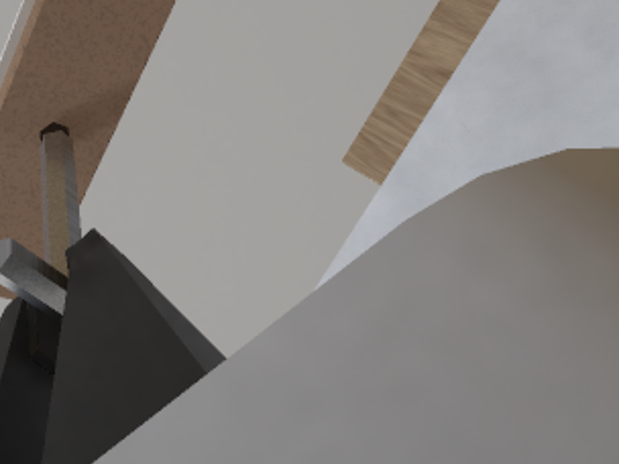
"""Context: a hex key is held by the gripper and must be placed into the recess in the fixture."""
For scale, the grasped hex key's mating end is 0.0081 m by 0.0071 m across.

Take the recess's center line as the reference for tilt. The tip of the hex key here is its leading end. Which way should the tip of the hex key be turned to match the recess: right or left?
Left
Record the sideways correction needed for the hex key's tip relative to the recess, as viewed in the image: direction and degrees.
Left, 4°
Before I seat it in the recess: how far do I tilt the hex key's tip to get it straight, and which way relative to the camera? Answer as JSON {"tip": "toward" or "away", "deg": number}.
{"tip": "away", "deg": 16}
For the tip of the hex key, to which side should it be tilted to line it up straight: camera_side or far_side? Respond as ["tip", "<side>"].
["tip", "far_side"]
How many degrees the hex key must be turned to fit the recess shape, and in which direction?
22° counterclockwise
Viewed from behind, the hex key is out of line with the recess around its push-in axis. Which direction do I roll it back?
Counterclockwise
